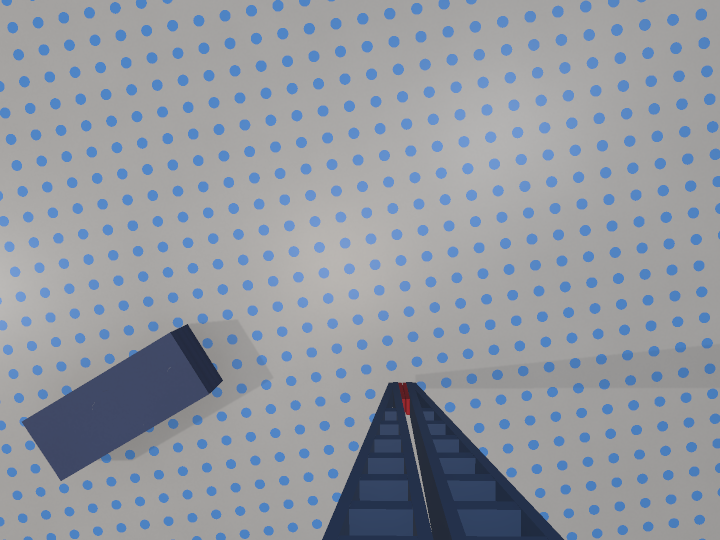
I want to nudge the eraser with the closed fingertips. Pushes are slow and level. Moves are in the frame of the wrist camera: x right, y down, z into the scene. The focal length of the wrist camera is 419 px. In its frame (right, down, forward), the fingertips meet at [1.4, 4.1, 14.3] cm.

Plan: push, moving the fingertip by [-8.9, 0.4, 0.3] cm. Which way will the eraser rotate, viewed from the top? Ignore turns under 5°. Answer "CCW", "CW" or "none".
CCW

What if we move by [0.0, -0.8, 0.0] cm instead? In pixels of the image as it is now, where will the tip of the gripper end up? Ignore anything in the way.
[402, 366]

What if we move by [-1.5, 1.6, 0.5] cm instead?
[358, 432]
